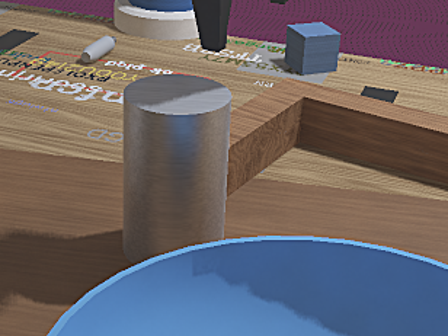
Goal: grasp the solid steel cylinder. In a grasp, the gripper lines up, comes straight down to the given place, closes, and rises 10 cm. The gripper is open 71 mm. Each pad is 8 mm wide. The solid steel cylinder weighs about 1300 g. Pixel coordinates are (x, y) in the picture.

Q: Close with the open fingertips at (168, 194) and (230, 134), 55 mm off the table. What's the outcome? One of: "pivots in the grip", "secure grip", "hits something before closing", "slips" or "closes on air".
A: slips
